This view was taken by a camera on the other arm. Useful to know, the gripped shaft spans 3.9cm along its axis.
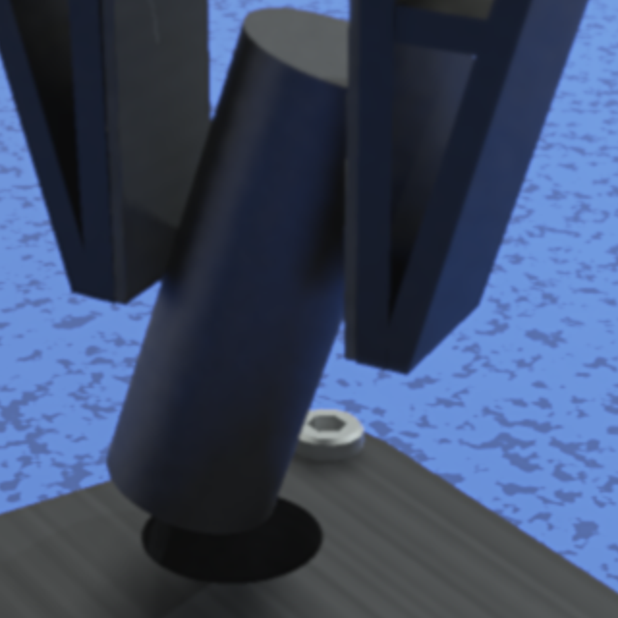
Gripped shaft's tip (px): (191, 479)
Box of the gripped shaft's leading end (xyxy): [106, 428, 274, 533]
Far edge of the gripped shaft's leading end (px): (194, 432)
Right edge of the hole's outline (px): (323, 534)
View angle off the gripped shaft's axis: 57 deg
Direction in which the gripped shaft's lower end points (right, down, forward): [-0.30, 0.84, 0.44]
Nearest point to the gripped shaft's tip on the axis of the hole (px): (232, 479)
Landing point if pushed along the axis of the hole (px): (191, 534)
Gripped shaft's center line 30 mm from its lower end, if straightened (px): (190, 132)

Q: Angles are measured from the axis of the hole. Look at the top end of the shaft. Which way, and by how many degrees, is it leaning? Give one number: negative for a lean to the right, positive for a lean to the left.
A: -16°

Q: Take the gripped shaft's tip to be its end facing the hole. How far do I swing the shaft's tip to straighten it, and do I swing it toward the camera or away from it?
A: 5°, toward the camera

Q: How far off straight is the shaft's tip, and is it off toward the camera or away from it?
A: 5°, away from the camera
